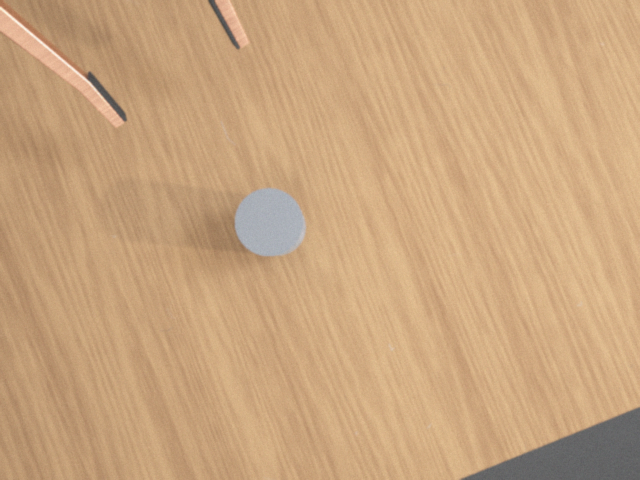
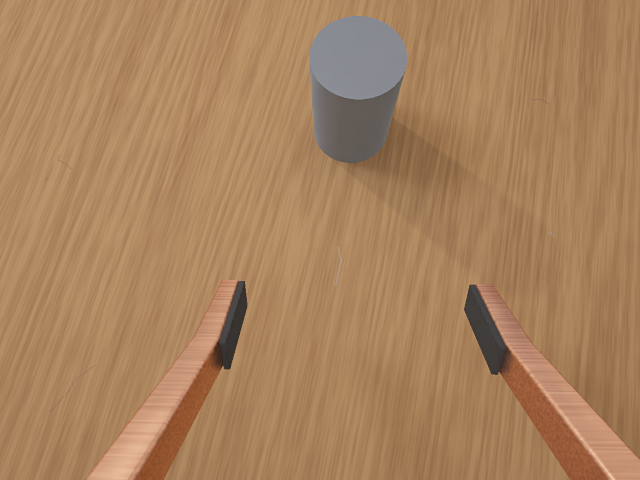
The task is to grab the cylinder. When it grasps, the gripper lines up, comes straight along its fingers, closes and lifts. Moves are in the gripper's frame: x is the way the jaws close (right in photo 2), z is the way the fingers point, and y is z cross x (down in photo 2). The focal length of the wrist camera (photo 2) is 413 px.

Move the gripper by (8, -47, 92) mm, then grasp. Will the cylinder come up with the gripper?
Yes.

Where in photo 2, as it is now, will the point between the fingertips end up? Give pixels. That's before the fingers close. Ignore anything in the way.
(367, 104)

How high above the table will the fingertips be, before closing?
29 mm

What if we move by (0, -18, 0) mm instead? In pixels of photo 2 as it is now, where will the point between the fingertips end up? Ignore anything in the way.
(359, 253)

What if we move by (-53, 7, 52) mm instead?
(239, 238)

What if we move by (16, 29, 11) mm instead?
(390, 335)

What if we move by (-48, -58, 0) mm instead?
(199, 132)
